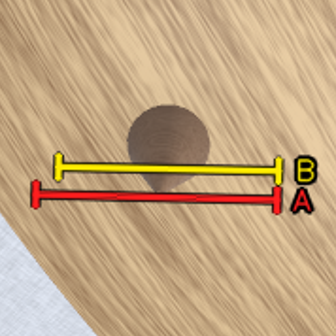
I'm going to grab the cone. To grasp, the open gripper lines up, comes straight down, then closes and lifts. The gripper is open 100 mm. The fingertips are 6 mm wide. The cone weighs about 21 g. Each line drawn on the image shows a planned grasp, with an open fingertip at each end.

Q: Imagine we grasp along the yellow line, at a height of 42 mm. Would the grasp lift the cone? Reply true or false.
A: true
